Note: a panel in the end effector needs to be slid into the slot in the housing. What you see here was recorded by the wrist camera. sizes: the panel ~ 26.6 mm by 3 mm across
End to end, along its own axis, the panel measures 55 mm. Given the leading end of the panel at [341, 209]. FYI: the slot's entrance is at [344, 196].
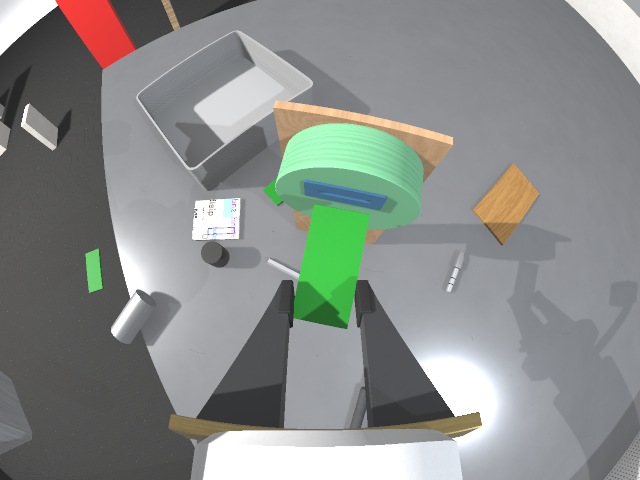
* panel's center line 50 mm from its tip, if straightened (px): [321, 314]
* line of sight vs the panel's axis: 76°
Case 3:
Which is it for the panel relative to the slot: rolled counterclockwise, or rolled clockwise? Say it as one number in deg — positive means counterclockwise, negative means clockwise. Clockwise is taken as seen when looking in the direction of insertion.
+3
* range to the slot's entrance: 14.6 cm
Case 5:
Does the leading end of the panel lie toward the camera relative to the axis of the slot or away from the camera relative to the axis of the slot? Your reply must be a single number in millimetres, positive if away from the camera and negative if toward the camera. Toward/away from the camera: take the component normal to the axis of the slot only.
-4.3
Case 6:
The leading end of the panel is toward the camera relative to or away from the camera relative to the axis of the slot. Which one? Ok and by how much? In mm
toward, 4.3 mm
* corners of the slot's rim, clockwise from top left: [317, 189], [371, 200], [370, 203], [317, 193]
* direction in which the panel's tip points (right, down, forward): [0.20, -0.97, 0.12]
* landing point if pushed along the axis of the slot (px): [344, 193]
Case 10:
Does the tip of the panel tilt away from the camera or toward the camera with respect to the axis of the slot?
toward
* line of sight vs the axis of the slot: 67°
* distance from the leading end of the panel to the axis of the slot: 4.3 mm
